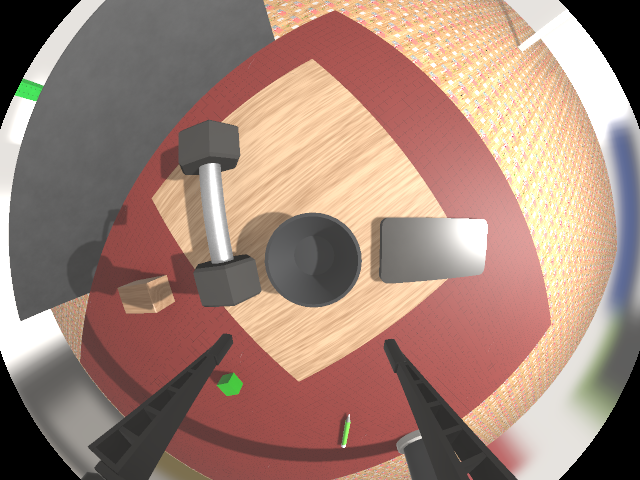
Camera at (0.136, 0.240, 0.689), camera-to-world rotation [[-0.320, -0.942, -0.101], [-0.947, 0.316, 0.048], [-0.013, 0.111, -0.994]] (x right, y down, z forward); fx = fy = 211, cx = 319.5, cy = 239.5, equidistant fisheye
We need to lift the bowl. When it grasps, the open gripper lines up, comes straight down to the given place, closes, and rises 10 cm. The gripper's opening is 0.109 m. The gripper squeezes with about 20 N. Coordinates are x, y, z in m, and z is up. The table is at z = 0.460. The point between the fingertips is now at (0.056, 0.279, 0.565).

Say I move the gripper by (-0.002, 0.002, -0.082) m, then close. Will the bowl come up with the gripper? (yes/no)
no

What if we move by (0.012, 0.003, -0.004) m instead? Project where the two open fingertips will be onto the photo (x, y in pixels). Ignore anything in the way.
(224, 324) and (375, 330)

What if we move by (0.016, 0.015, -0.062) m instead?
(237, 294) and (347, 299)

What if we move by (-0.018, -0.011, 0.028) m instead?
(243, 379) and (414, 379)

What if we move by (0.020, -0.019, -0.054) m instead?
(263, 286) and (383, 287)
